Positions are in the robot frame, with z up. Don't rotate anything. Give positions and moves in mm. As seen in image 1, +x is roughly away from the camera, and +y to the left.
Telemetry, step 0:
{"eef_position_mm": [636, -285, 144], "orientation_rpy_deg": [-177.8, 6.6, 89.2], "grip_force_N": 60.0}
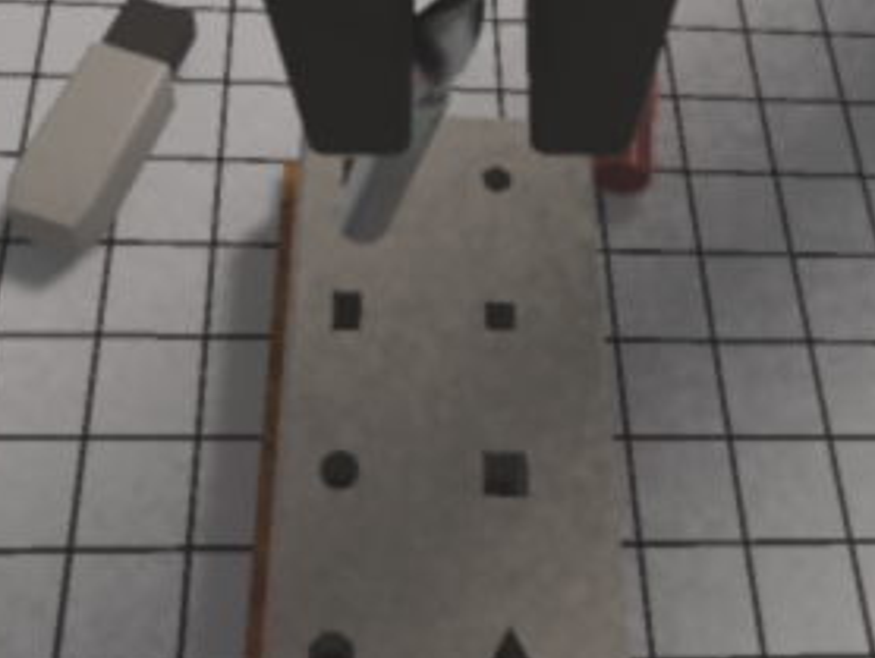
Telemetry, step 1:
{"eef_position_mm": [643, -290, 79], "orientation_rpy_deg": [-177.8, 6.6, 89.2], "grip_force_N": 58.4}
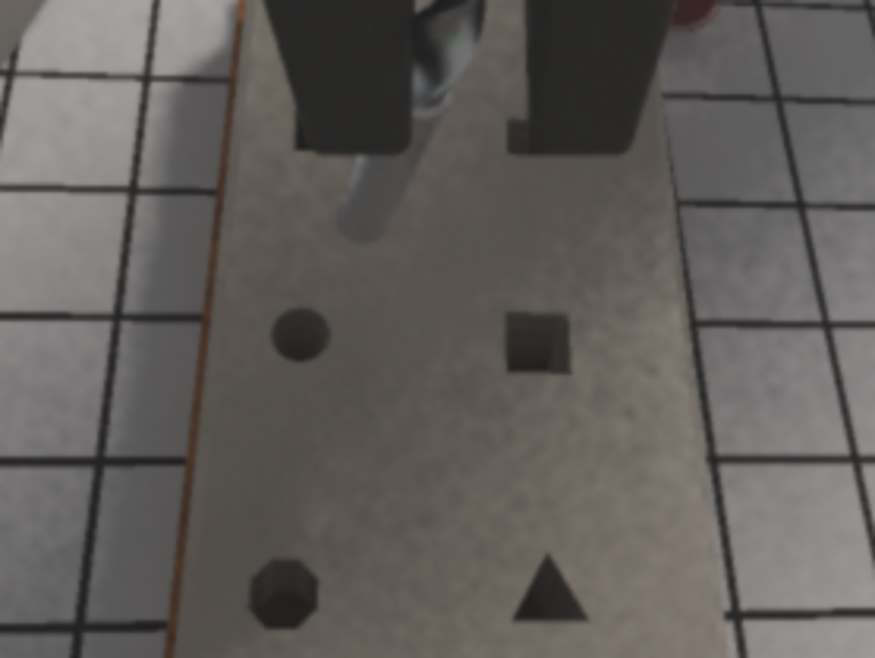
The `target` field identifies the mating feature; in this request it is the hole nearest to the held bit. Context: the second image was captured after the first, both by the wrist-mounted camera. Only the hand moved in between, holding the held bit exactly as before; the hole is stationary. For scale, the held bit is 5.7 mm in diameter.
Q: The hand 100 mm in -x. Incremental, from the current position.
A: [-100, 0, 0]
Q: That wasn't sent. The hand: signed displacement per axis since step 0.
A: [7, -5, -65]
